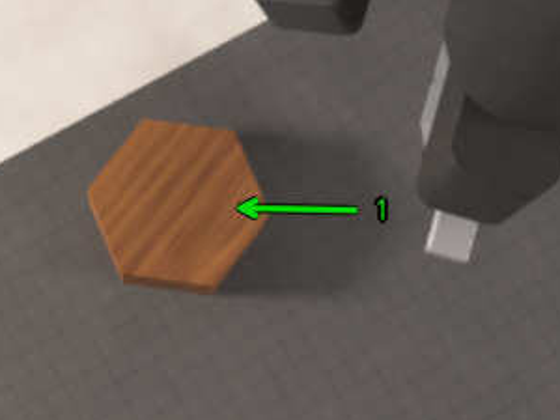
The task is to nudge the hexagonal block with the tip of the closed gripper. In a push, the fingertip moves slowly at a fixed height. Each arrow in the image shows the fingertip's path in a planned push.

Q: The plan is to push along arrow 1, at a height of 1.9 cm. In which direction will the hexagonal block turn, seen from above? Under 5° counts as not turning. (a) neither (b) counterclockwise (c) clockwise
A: a
